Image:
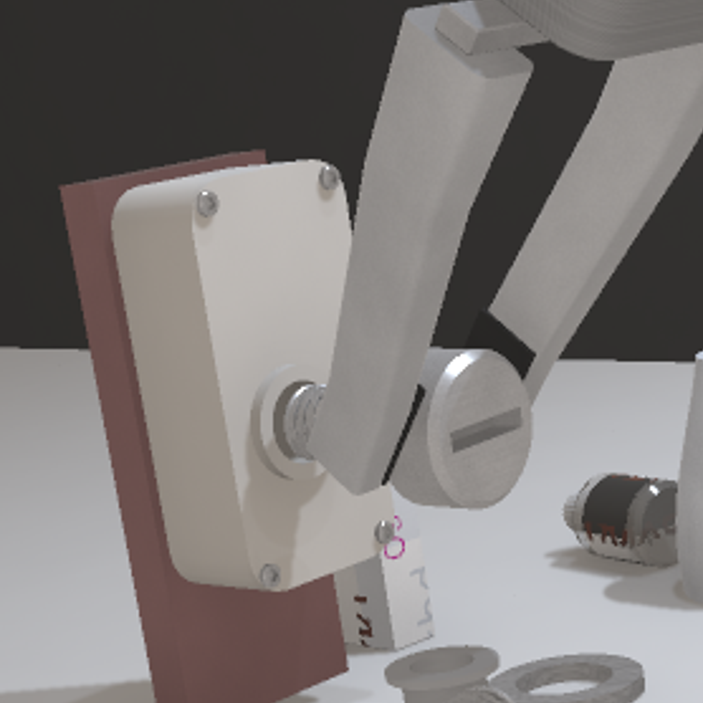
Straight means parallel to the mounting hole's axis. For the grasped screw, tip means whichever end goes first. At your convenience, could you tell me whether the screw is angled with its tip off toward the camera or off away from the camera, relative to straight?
Toward
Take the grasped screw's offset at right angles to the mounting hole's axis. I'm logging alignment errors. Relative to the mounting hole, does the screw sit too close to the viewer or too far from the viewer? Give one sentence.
It sits too close to the viewer.
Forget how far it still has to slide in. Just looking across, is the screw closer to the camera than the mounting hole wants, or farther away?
closer
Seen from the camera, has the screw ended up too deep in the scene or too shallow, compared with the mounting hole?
Too shallow
